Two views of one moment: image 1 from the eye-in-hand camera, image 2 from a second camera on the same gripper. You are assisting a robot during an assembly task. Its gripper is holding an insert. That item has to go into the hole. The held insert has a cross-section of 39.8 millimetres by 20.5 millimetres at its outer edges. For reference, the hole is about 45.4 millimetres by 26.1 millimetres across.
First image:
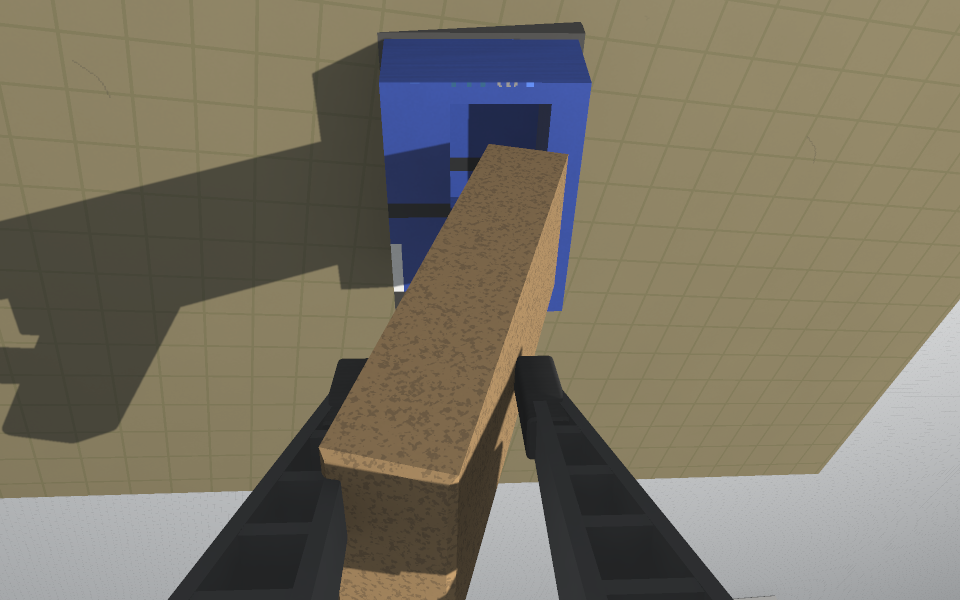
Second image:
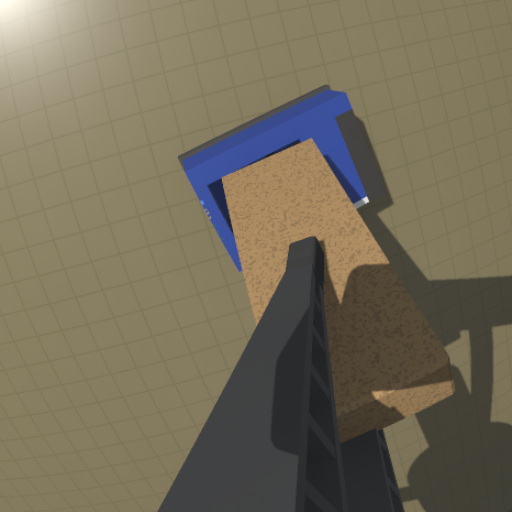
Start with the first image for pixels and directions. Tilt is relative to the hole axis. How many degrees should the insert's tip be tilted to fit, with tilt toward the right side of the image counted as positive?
-14°
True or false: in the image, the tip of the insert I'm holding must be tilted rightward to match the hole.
False
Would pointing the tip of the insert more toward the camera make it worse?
No
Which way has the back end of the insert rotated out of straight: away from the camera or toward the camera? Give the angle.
Toward the camera, 10°
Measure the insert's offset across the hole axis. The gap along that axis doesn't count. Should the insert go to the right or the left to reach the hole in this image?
The left
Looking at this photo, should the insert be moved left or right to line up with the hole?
It should be moved left.
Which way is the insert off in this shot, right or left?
It's off to the right.
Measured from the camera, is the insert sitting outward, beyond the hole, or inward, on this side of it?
Outward
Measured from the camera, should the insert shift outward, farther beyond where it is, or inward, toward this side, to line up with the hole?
Inward
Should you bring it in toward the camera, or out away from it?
In toward the camera
